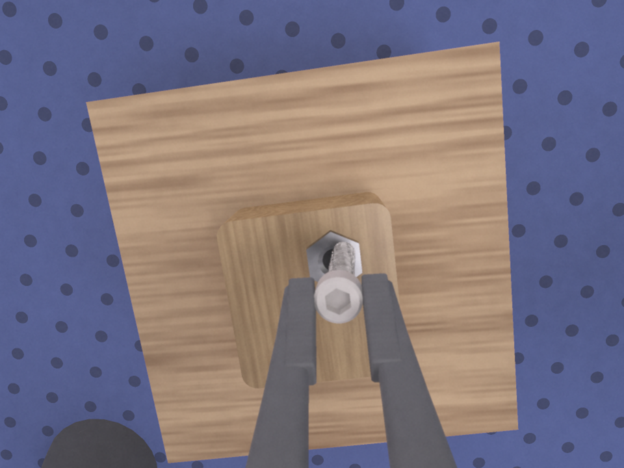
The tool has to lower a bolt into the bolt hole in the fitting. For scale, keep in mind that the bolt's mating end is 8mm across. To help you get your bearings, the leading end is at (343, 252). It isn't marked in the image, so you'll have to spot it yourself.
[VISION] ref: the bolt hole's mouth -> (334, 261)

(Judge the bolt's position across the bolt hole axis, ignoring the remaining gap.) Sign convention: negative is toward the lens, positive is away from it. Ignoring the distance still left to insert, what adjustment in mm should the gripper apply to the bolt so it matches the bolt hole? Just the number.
3.3
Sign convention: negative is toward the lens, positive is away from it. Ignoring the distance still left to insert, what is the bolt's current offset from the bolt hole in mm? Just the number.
-3.3
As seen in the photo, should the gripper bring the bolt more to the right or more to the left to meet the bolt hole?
It should bring it more to the left.
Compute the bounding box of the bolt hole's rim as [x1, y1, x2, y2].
[322, 249, 346, 272]
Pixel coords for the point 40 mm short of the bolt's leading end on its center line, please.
(339, 293)
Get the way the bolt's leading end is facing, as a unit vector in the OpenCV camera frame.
[0.10, -0.24, 0.97]
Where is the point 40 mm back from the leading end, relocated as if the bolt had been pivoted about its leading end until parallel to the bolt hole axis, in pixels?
(348, 290)
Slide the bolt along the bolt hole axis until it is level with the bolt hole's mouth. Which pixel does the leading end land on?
(343, 251)
